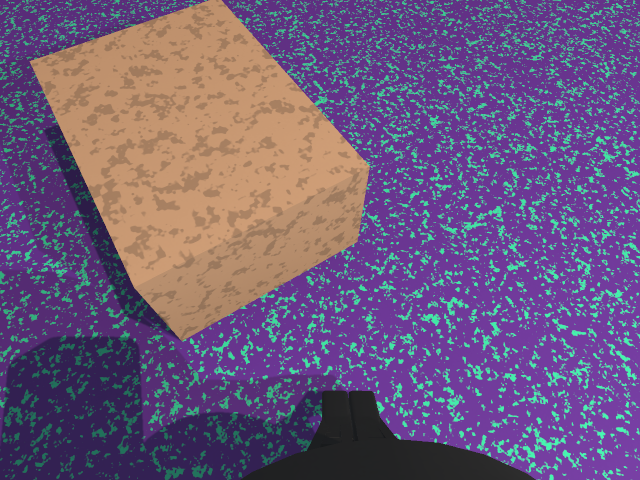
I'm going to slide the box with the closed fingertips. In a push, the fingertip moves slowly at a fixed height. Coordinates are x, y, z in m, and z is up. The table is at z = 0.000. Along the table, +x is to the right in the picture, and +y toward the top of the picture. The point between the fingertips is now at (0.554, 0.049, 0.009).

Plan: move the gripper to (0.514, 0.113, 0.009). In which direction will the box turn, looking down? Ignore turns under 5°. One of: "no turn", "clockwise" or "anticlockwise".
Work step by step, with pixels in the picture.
The push goes from (347, 403) to (241, 232).
In the picture, it goes mostly up.
The center of mass is at (201, 156). Projected to the push's height, it's at (209, 180).
The push's line passes through the center of mass.
Pushing up, through the center of mass, slides it with almost no turn.
Answer: no turn

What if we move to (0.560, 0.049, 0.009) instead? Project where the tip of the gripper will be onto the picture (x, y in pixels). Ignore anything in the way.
(367, 403)
